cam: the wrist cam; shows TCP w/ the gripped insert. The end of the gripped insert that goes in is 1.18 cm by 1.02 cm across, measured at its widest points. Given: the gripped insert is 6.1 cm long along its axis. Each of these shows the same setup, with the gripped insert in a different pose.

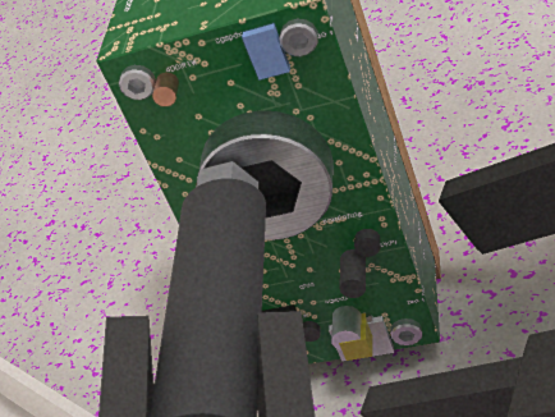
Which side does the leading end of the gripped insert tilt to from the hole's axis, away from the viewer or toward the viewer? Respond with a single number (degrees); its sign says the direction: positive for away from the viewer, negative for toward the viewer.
6

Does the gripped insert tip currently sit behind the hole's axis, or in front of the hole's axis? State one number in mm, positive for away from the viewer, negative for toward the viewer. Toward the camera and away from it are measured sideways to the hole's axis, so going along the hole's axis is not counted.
-1

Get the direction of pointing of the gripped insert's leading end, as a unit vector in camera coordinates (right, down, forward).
[0.10, -0.59, 0.80]

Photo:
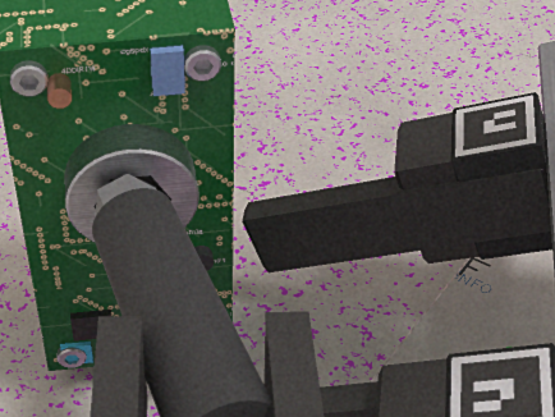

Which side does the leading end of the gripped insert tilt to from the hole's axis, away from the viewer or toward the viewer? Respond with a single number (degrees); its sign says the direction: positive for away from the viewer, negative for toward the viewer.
10

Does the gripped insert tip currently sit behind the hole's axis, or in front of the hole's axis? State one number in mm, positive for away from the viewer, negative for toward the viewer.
-2

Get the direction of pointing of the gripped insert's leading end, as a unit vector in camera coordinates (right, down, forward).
[-0.25, -0.54, 0.81]

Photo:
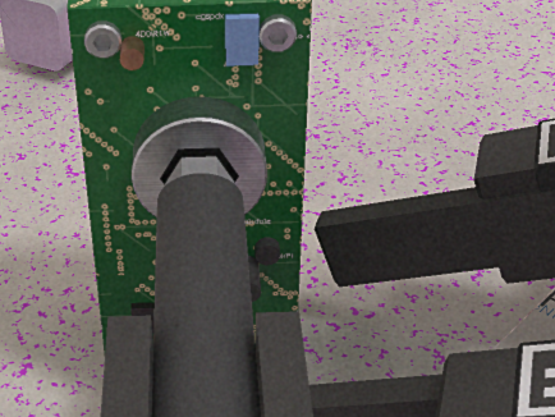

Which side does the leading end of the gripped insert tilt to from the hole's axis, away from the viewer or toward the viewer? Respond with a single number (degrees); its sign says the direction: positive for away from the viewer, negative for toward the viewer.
0

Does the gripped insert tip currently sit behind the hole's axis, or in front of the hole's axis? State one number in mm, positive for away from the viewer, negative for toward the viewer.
0

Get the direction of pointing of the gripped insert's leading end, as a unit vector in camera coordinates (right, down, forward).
[0.01, -0.63, 0.78]

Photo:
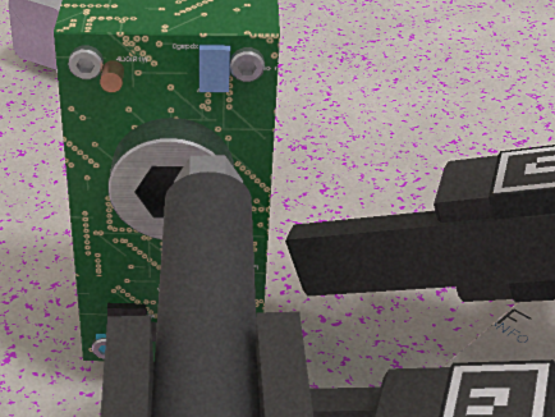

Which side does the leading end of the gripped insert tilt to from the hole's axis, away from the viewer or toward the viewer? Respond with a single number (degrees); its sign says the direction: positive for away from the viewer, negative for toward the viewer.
0

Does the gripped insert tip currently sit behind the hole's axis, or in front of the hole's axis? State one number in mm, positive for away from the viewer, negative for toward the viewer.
-11

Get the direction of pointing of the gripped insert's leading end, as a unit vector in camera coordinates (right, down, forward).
[0.04, -0.63, 0.77]

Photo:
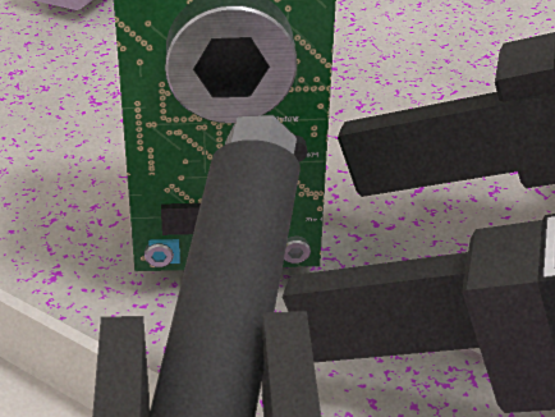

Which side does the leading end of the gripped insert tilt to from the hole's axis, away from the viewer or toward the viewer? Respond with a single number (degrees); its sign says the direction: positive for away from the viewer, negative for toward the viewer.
-13

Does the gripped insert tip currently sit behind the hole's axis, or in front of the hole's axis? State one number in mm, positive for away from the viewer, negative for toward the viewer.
2

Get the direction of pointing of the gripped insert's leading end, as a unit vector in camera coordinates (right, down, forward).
[0.20, -0.78, 0.58]

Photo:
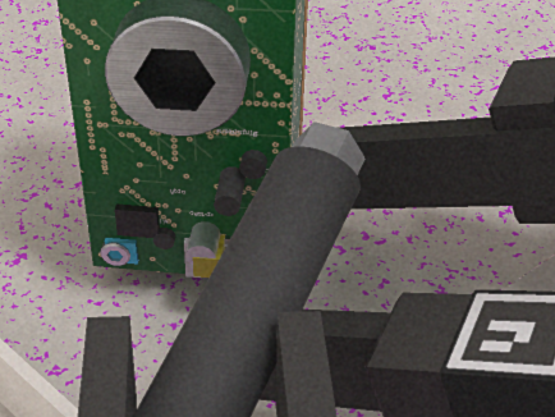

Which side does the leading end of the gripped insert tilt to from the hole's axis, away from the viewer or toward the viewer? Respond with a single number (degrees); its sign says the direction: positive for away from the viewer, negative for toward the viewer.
-11

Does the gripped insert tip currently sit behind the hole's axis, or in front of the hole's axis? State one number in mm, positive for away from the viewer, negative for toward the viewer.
3

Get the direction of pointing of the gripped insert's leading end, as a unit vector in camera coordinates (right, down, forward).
[0.43, -0.74, 0.52]

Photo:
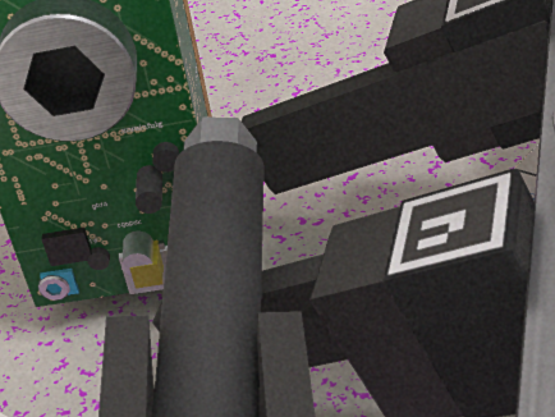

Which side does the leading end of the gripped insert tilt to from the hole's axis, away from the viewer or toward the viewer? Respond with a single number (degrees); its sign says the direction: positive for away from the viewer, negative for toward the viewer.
-13

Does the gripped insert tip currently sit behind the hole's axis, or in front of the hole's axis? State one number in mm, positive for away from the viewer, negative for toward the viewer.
7

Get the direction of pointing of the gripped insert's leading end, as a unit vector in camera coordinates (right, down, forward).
[0.07, -0.78, 0.62]

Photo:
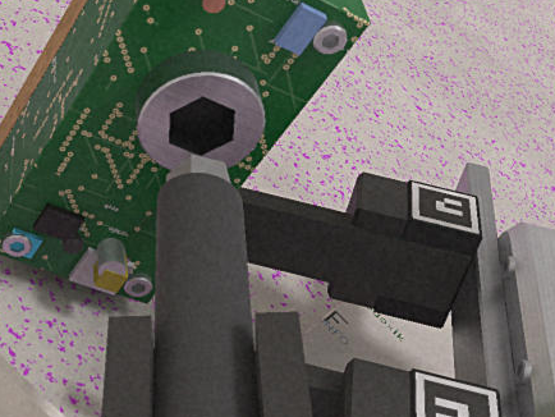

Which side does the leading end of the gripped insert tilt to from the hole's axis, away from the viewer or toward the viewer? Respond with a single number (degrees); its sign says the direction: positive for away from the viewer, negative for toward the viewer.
7

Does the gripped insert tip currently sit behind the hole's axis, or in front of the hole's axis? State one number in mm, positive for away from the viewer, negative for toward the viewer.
-1

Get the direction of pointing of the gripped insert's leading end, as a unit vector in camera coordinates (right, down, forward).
[0.01, -0.63, 0.78]
